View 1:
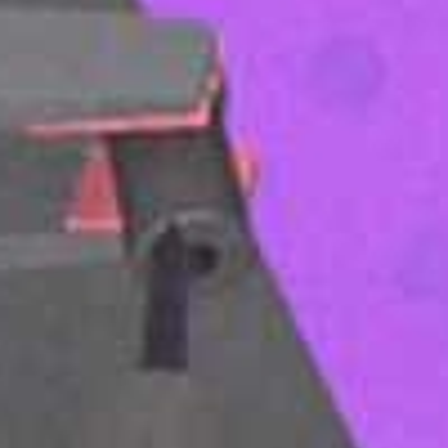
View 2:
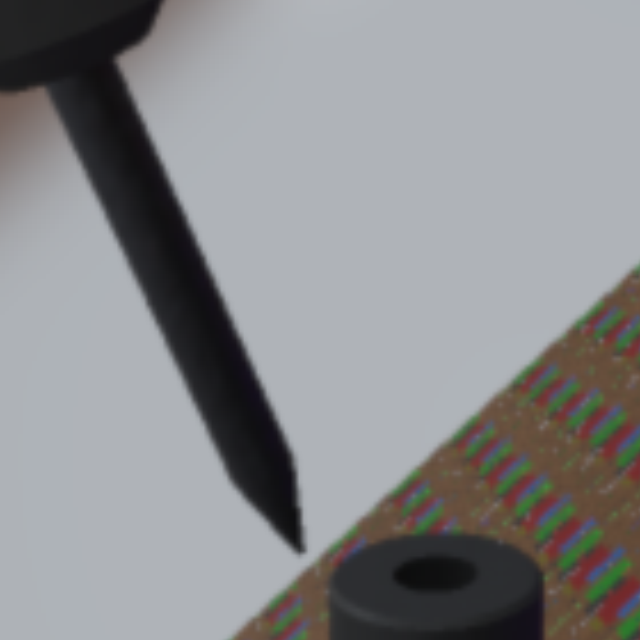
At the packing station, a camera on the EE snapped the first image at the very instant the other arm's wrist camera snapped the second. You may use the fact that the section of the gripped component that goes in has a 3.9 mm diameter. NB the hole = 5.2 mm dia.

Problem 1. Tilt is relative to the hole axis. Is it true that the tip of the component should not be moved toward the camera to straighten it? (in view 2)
No
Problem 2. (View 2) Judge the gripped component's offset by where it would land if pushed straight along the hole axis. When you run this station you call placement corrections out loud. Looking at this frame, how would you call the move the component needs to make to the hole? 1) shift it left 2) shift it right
2
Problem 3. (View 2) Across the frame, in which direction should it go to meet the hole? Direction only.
right
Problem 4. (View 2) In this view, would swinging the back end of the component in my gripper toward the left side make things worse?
Yes
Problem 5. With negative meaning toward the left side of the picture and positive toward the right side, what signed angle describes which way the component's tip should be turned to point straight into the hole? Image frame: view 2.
-19°
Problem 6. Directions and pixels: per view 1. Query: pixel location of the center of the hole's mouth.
(193, 261)
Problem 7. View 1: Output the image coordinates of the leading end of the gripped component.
(173, 221)
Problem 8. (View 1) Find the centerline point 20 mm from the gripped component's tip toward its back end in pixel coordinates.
(165, 339)
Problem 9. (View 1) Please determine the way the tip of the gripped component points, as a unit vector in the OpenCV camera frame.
[0.01, -0.53, 0.85]
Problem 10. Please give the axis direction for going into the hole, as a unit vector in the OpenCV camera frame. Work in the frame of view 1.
[-0.17, -0.73, 0.66]
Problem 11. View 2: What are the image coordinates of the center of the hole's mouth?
(435, 573)
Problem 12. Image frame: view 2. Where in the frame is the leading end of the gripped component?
(301, 552)
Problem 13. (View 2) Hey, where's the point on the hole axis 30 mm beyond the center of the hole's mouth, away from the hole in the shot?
(422, 71)
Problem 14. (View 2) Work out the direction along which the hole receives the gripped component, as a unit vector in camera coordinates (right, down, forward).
[0.00, 0.93, 0.37]
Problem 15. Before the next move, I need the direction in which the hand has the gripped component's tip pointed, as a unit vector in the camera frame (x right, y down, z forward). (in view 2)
[0.31, 0.84, 0.45]
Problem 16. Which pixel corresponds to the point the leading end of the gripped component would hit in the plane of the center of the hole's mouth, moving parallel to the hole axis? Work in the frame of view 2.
(302, 575)
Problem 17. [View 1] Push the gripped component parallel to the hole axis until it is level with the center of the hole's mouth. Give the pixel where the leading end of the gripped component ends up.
(171, 210)
